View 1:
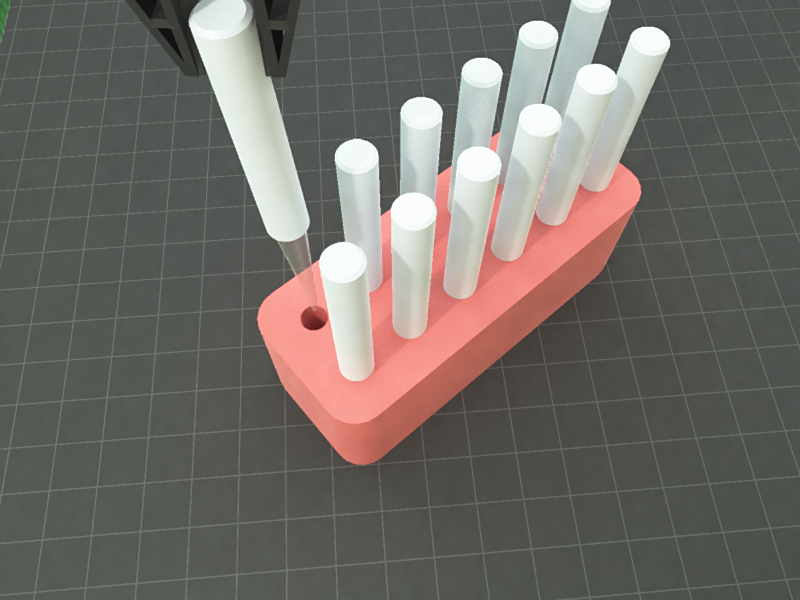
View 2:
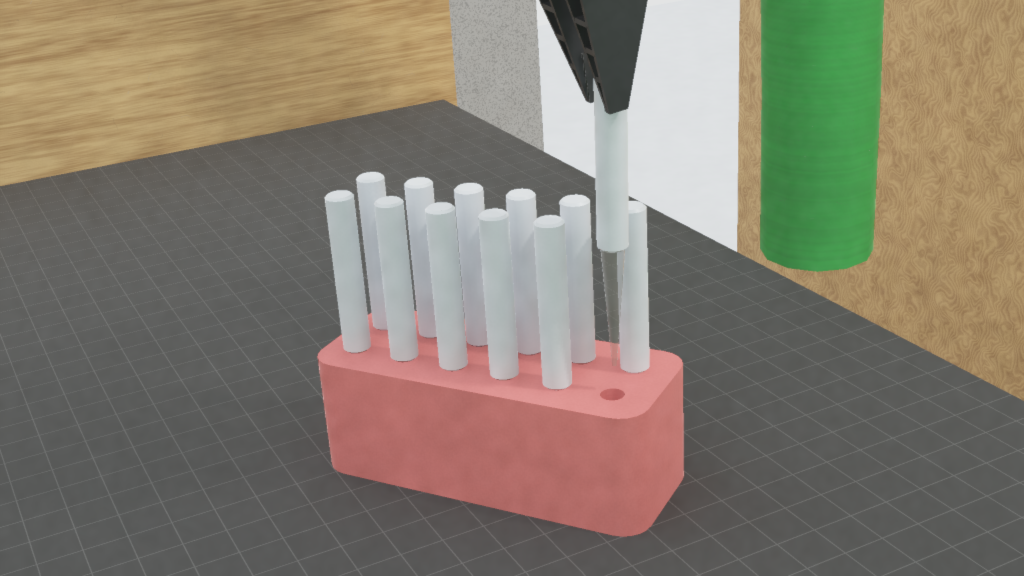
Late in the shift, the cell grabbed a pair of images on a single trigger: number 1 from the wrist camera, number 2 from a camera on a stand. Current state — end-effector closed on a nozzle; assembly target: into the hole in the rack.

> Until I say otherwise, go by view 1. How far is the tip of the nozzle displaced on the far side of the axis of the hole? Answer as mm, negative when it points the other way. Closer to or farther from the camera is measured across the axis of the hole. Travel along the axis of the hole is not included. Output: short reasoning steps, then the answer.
View 1: tip at (315, 308), hole at (314, 318)
View 2: tip at (614, 365), hole at (612, 394)
Let g be the gap along the axis, d the offset away from view 1's camera, and s the offset to the right in view 1
s ≈ 1.1 mm
In view 1 it looks 2.8 mm out along the axis: 0.45 g + 0.89 d = 2.8
In view 2 it looks 11.1 mm out along the axis: 0.88 g - 0.31 d + 0.36 s = 11.1
Solving: g = 11.3 mm, d = -2.5 mm
So: -2.5
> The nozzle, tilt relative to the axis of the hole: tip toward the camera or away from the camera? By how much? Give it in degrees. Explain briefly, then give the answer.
If it were straight, the nozzle would be seen about 27° from end-on
It's seen about 28° from end-on
Its rear end leans 28 - 27 = 1° away from the camera, so its tip points toward the camera
So: toward, 1°
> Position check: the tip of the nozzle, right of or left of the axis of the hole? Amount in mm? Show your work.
Tip at (315, 308), hole at (314, 318)
Gap along the axis ≈ 11.3 mm
Pushed straight in, it lands at (318, 323)
Its miss has a component of 3.4 px right
Scale that way ≈ 2.96 px/mm
Offset = 3.4 / 2.96 = 1.1 mm
So: right, 1.1 mm
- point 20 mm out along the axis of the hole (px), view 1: (307, 290)
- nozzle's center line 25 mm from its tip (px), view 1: (303, 270)
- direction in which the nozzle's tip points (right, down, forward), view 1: [0.04, 0.46, 0.89]
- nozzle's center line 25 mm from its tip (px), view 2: (613, 306)
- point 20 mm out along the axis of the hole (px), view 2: (610, 347)
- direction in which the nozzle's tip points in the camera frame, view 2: [0.05, 0.89, 0.45]
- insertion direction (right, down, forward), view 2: [0.06, 0.91, 0.41]
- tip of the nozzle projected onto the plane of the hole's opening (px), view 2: (615, 391)
